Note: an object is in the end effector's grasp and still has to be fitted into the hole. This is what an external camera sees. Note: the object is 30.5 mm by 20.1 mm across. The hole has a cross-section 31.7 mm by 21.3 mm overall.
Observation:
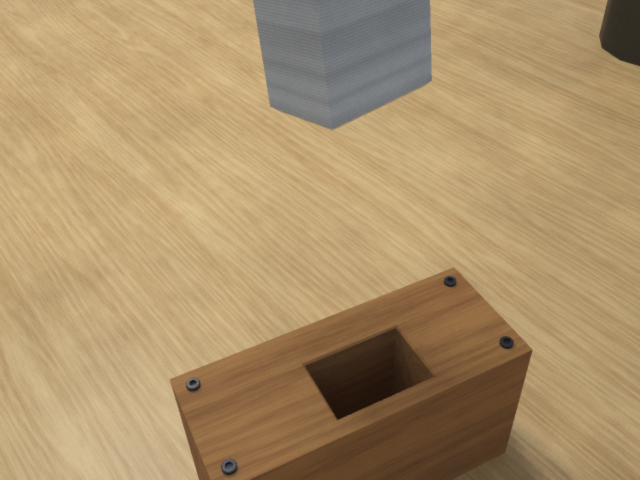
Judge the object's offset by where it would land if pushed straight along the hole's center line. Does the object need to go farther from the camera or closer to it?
Closer to the camera, by 9 mm.

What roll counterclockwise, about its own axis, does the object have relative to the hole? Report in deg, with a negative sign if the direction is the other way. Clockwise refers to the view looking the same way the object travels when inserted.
15.7

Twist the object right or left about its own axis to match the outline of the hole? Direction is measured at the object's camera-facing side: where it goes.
Left

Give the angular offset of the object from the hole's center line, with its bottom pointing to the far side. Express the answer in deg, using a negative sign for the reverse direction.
-7.4

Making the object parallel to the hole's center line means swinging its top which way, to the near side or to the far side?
Near side
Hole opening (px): (368, 369)
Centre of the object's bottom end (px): (352, 98)
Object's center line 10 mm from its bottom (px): (348, 54)
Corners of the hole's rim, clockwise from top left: (304, 364), (396, 326), (434, 375), (337, 418)
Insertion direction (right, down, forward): [0.03, 0.75, 0.66]
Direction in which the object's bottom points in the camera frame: [0.11, 0.83, 0.55]
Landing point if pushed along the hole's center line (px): (352, 345)
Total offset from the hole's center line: 10 mm
